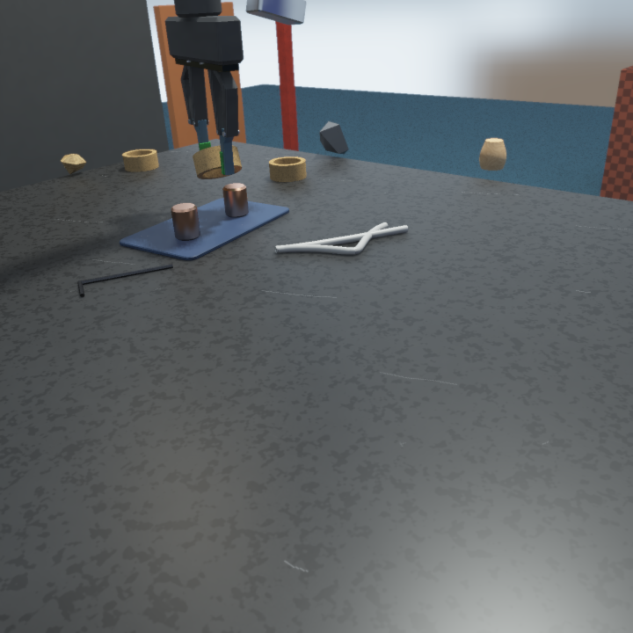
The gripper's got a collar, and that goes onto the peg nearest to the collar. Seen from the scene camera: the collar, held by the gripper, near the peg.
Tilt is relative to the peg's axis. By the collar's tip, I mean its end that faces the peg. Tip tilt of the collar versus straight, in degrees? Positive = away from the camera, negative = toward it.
-27°
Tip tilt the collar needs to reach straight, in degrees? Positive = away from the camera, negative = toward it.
+27°
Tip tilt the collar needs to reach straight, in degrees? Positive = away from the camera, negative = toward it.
+27°
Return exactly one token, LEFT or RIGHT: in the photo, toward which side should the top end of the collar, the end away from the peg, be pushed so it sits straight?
RIGHT
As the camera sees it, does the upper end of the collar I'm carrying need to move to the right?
Yes
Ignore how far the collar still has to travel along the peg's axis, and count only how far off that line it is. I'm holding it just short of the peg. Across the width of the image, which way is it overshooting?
To the left.
